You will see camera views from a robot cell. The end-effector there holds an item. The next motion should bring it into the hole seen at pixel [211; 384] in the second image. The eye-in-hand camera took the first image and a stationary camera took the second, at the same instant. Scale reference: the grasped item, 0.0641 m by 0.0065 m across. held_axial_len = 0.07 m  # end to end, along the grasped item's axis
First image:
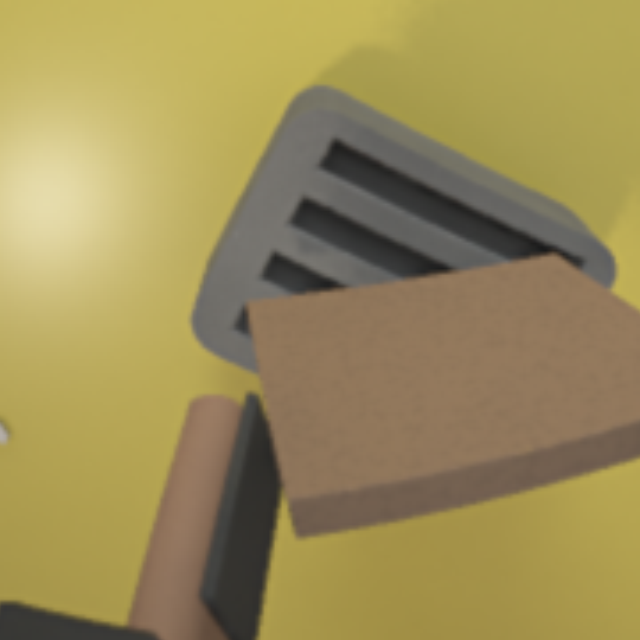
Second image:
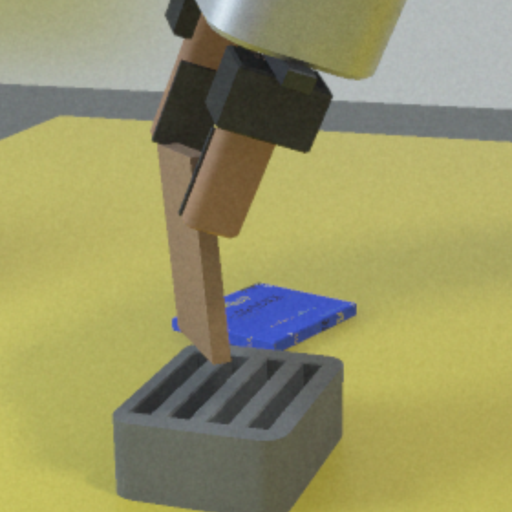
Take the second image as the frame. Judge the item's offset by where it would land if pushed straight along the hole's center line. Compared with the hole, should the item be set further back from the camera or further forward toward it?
Further back

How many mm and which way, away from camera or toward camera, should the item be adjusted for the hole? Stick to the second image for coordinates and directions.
7 mm away from the camera.

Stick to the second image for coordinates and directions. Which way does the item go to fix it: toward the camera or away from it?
Away from the camera, 7 mm.

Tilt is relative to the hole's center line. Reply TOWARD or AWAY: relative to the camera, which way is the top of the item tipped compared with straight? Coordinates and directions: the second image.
AWAY

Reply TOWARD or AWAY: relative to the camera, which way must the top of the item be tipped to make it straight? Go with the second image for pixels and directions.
TOWARD

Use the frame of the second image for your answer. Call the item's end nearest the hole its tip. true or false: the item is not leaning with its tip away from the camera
true

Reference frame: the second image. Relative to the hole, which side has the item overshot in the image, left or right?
Left

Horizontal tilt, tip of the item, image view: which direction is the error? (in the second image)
Right
